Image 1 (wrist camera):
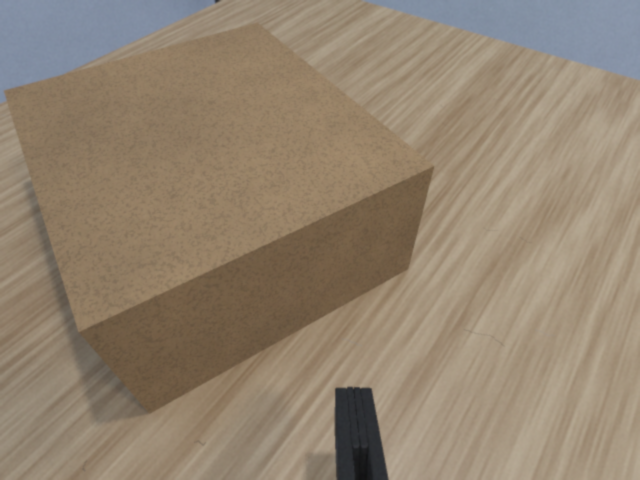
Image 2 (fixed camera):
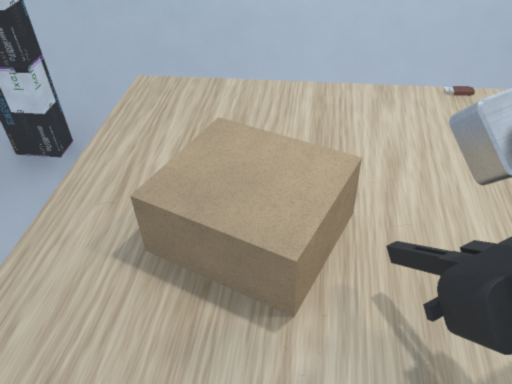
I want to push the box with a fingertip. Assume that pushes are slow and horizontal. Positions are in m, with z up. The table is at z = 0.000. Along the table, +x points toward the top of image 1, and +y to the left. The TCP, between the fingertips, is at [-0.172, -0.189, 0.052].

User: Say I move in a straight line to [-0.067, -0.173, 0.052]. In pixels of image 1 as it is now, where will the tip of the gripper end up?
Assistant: [310, 189]

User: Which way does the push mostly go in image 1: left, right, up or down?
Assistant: up

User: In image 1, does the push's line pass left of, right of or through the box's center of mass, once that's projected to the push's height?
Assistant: Right of it

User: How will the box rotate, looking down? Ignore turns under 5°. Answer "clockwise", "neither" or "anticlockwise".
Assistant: anticlockwise
